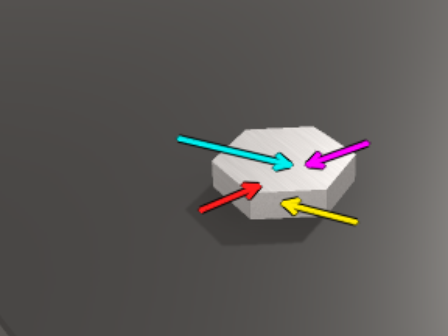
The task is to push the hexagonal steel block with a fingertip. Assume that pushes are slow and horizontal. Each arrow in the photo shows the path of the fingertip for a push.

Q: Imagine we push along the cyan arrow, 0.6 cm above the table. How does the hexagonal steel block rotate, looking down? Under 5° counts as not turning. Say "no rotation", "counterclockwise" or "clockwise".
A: clockwise
